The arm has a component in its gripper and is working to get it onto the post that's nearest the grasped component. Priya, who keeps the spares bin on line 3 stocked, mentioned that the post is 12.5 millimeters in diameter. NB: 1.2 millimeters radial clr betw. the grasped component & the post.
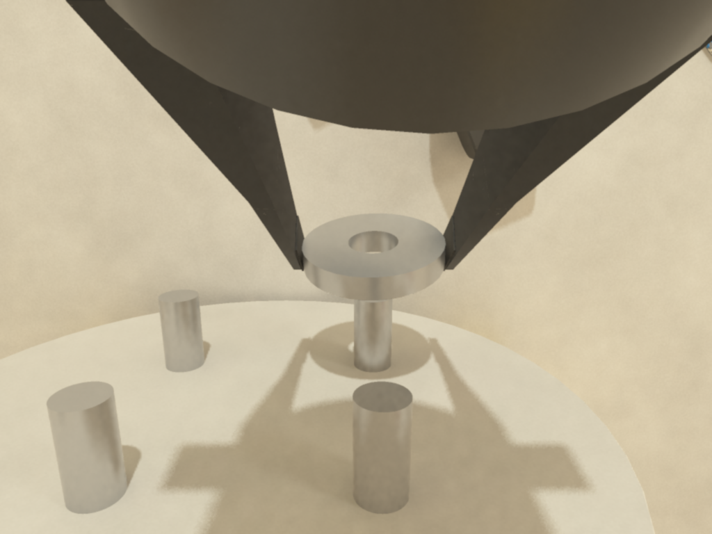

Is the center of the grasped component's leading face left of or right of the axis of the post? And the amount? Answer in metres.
Right, 0.0001 m

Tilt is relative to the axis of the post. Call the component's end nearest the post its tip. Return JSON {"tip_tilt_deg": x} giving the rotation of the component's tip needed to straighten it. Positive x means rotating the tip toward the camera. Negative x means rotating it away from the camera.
{"tip_tilt_deg": 13}

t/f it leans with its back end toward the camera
true

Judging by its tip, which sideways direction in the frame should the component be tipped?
Left

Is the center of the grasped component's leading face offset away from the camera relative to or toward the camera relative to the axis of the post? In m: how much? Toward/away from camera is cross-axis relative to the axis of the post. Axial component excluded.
Toward, 0.0067 m

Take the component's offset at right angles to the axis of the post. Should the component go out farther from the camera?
Yes
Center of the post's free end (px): (373, 295)
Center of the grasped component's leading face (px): (373, 263)
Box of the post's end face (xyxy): [354, 289, 392, 302]
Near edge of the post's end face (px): (373, 302)
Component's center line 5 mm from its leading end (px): (373, 248)
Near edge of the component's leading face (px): (374, 301)
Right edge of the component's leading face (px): (444, 261)
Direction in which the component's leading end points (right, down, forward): [0.04, 0.87, 0.48]
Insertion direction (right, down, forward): [0.00, 0.96, 0.28]
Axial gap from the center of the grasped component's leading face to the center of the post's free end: 0.0127 m
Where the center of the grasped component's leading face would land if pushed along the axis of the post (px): (373, 302)
